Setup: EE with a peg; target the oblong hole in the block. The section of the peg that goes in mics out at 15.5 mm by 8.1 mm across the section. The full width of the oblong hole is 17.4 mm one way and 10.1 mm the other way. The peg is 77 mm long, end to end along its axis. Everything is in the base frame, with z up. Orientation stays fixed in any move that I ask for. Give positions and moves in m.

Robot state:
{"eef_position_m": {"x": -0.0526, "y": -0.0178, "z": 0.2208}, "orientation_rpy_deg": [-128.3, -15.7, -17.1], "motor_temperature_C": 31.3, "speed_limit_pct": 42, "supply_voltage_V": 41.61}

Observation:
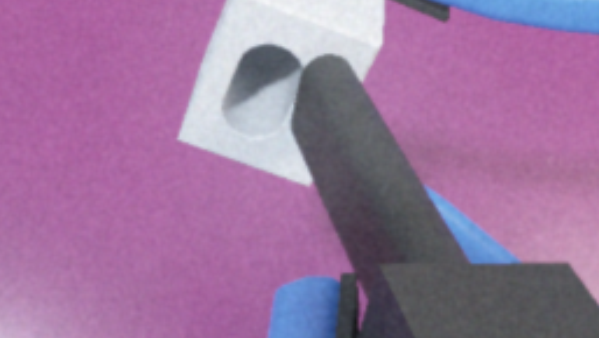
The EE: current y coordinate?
-0.0178 m
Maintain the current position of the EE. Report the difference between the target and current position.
{"x": 0.0000, "y": 0.0000, "z": 0.0000}
